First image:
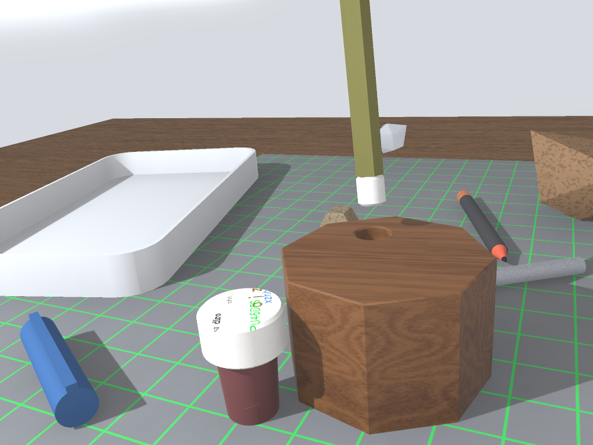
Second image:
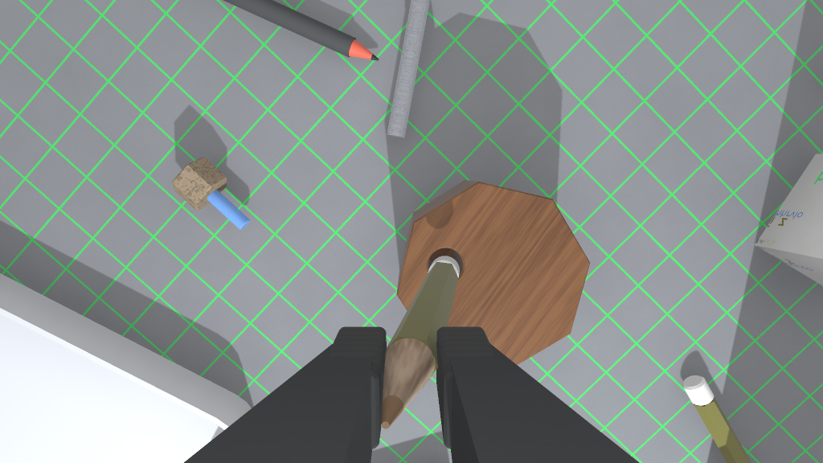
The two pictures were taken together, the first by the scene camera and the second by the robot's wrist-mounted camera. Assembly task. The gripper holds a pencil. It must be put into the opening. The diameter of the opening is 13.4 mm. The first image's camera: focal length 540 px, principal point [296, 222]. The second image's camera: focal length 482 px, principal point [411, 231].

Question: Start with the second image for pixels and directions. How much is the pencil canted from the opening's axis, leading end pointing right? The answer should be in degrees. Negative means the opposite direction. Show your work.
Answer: Leading end at [445, 269]
50 mm back along its center line: [431, 305]
If it were straight, that would be at [458, 308]
The difference has a component of 27.3 px left
At about 3.9 px/mm, that's 27.3 / 3.9 = 7.0 mm
Its rear end leans asin(7.0 / 50) = 8° that way, so its leading end points right
=> 8
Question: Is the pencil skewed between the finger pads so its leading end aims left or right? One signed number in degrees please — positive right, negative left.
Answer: 8
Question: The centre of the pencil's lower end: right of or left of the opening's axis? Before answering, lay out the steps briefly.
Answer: Leading end at [445, 269], opening at [445, 265]
Gap along the axis ≈ 11.2 mm
Pushed straight in, it lands at [443, 263]
Its miss has a component of 2.4 px left
Scale that way ≈ 2.62 px/mm
Offset = 2.4 / 2.62 = 0.9 mm
=> Left
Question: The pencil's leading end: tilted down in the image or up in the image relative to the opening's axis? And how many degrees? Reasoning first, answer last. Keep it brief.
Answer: Leading end at [445, 269]
50 mm back along its center line: [431, 305]
If it were straight, that would be at [458, 308]
The difference has a component of 1.9 px up in the image
At about 3.81 px/mm, that's 1.9 / 3.81 = 0.5 mm
Its rear end leans asin(0.5 / 50) = 1° that way, so its leading end points down in the image
=> 1 deg down
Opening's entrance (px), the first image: [372, 232]
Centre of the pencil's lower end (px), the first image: [372, 204]
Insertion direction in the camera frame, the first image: [0.08, 0.94, 0.34]
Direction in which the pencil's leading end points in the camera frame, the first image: [0.11, 0.97, 0.21]
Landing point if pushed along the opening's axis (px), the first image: [373, 231]
